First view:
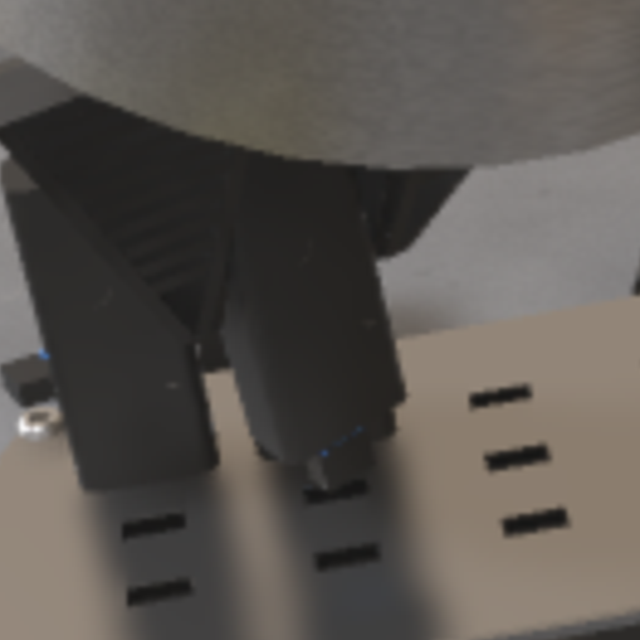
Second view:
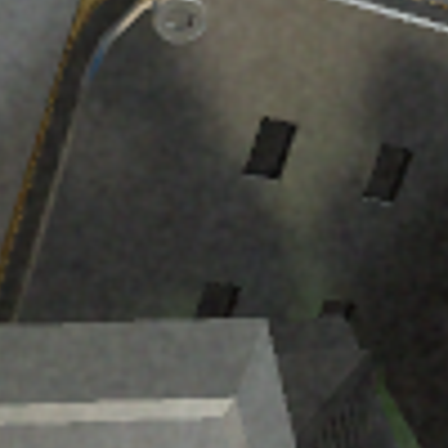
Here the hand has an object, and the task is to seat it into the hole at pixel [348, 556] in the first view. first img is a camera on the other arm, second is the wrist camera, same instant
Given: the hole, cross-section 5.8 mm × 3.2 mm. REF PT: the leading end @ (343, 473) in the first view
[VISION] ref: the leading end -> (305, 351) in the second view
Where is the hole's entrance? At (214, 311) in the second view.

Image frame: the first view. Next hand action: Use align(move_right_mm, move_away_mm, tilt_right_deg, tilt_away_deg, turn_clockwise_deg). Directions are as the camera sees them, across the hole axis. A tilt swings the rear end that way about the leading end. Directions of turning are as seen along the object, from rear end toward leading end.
align(-1.1, -8.4, 3, 8, 28)
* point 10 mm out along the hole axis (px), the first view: (329, 463)
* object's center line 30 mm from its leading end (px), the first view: (274, 205)
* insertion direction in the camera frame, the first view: [0.13, 0.75, 0.65]
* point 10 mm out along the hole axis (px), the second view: (239, 365)
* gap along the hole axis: 3.8 mm
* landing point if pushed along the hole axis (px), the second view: (294, 331)
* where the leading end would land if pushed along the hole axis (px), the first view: (350, 508)
